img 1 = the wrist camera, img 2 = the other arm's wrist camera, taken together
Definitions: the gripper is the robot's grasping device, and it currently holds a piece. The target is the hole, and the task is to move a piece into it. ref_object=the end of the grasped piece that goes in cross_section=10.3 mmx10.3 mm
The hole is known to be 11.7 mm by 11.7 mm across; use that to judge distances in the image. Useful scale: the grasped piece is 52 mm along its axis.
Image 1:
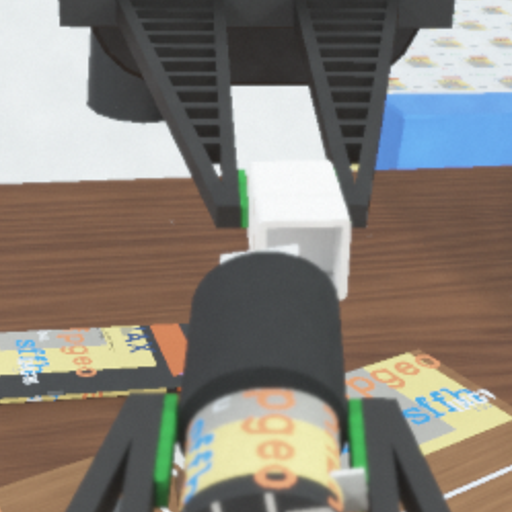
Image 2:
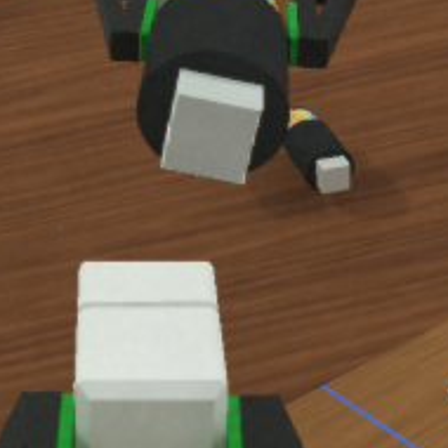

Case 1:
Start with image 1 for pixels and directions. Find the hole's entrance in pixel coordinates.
(303, 261)
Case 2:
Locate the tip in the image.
(265, 281)
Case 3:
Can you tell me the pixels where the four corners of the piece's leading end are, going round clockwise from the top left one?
(223, 254), (296, 244), (307, 307), (236, 317)
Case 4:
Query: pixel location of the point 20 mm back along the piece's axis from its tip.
(263, 361)
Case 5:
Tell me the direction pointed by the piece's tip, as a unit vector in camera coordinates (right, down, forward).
[0.01, -0.51, 0.86]
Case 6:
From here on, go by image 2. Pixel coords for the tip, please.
(210, 139)
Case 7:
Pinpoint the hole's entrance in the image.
(145, 318)
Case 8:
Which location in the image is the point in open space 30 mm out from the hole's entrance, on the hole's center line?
(141, 196)
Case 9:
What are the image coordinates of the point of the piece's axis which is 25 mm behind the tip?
(217, 64)
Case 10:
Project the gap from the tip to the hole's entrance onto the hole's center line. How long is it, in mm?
24.7 mm
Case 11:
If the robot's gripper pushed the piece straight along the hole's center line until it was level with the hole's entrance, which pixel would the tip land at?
(224, 235)
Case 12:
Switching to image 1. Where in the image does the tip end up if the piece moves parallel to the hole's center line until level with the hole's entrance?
(252, 203)
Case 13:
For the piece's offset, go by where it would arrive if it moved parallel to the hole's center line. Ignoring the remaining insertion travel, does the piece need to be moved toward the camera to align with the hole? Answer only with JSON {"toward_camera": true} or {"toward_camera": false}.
{"toward_camera": false}
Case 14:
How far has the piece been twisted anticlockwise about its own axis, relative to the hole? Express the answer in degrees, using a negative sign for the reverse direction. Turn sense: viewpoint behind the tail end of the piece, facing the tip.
10
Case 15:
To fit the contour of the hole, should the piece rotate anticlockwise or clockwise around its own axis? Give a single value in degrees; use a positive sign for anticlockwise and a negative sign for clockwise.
-10
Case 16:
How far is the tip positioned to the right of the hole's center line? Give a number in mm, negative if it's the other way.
-5.9
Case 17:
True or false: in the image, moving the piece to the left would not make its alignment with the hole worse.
False
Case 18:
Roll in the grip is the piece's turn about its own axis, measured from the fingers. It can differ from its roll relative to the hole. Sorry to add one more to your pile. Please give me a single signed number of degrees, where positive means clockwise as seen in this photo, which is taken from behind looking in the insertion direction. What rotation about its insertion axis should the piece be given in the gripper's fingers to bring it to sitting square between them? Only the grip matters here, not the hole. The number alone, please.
10
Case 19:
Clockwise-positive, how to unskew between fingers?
+10°
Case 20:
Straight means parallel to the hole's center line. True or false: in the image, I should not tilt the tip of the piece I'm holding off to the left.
False
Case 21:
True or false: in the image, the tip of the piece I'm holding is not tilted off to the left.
True
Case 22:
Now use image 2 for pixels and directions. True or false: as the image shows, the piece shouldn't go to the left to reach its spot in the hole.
False
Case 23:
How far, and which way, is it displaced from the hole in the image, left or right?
9.1 mm right
